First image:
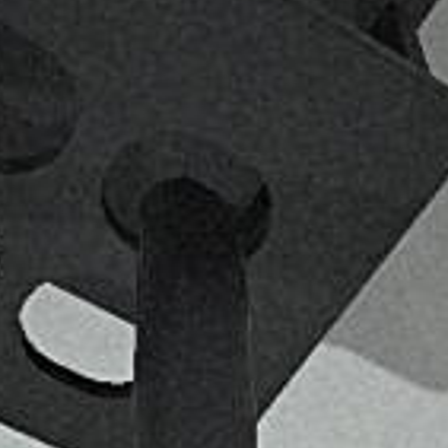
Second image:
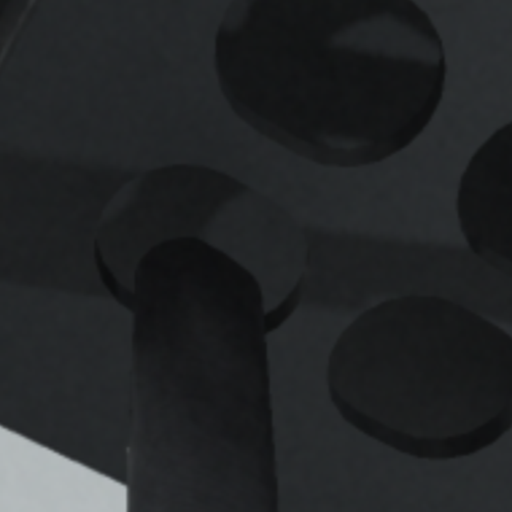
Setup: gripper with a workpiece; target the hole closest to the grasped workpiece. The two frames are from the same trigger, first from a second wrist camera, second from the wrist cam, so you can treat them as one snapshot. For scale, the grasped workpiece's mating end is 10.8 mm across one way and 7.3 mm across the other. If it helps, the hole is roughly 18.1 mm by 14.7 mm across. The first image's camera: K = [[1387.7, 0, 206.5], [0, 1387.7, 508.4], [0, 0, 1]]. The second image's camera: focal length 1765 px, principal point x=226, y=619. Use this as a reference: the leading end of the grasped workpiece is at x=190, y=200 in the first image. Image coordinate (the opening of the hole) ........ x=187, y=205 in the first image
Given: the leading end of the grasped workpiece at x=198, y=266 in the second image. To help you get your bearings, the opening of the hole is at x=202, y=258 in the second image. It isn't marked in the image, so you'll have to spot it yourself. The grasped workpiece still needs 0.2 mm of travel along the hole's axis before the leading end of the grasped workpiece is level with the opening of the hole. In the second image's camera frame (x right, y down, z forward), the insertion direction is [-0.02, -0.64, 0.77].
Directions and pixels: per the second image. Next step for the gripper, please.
It's lined up and straight, so slide it straight in.
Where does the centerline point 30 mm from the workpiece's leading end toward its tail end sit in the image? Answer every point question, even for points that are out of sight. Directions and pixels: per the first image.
x=193, y=366
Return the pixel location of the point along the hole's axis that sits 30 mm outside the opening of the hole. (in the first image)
x=189, y=370
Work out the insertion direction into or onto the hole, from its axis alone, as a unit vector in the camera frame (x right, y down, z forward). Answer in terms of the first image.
[-0.02, -0.64, 0.76]
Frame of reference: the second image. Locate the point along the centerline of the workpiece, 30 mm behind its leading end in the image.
x=202, y=474
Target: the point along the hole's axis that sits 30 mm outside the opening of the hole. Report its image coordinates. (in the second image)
x=207, y=466
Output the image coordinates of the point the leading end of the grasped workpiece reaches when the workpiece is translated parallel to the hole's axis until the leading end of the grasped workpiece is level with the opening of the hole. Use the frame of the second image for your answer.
x=198, y=265
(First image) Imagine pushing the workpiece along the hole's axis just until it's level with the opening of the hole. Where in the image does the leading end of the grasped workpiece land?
x=190, y=199
